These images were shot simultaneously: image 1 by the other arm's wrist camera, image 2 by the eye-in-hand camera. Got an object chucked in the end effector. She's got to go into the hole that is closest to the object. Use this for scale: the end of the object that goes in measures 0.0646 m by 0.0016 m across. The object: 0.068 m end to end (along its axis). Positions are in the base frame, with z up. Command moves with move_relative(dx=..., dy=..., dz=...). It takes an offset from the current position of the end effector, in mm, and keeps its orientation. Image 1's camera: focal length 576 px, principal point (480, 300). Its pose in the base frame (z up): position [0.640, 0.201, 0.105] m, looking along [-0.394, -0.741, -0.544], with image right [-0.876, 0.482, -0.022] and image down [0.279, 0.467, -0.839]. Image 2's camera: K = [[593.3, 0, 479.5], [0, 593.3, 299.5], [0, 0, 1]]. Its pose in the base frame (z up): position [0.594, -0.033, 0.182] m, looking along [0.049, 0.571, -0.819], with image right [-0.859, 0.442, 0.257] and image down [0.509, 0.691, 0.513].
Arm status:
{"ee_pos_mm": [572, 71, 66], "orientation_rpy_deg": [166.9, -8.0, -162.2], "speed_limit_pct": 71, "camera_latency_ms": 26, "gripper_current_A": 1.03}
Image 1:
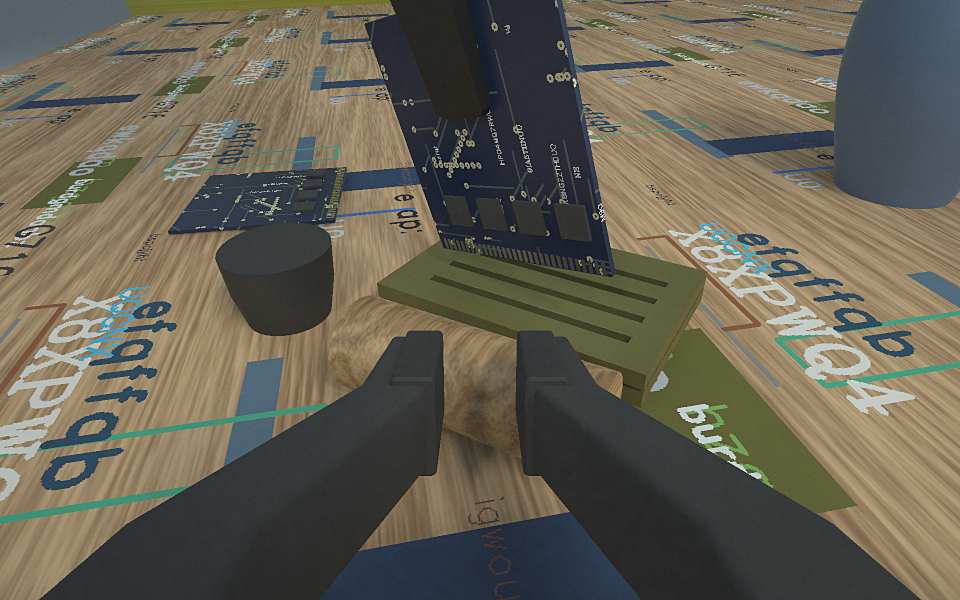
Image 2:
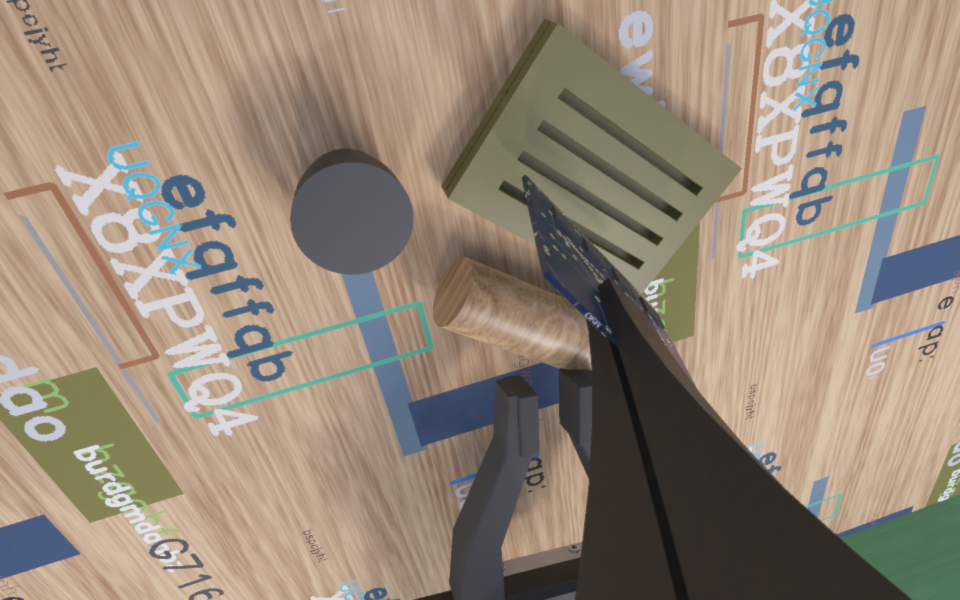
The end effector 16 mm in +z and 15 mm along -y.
move_relative(dx=0, dy=-15, dz=16)
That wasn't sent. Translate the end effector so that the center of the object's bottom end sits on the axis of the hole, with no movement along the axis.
move_relative(dx=-1, dy=1, dz=0)
